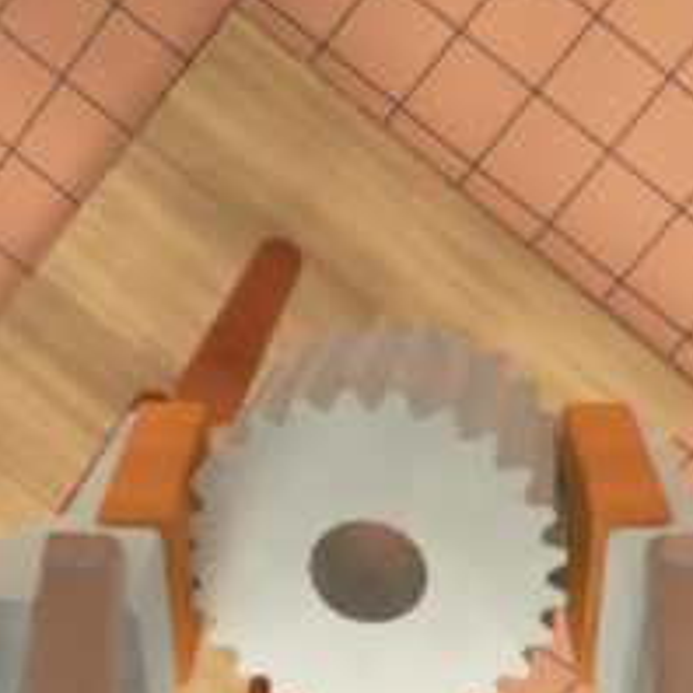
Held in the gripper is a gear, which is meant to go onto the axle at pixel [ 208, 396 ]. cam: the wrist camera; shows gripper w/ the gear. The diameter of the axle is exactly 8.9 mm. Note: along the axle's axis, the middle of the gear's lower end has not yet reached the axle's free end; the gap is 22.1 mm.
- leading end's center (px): [401, 472]
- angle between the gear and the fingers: 10 deg
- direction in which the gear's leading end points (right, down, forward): [0.15, -0.16, 0.98]
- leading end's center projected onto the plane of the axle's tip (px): [407, 398]
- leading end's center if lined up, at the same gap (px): [171, 468]

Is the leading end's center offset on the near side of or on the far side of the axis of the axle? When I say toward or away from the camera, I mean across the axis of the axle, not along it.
near side

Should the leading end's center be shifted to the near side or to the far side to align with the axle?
far side

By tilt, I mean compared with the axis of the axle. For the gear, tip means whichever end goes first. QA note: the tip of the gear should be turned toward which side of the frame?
Left

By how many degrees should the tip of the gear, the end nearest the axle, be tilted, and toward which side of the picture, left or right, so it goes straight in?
5° to the left
